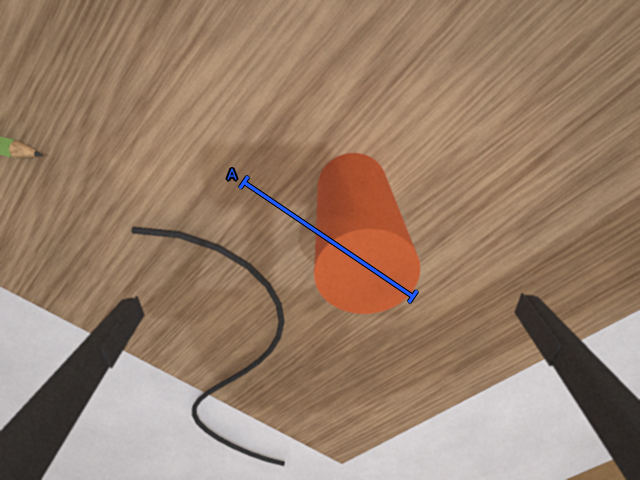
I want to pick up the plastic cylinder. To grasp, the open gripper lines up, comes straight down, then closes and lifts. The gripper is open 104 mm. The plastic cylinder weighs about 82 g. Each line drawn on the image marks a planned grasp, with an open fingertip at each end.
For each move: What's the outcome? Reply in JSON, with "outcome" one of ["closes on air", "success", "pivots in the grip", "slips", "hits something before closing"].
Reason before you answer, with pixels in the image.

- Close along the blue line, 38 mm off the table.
Open fingertips: (244, 182) and (412, 296)
Way in: clear.
The fingers overlap it by 42 mm from their tips.
They meet a corner or a slope.
That's too steep for friction to hold.
Answer: {"outcome": "slips"}
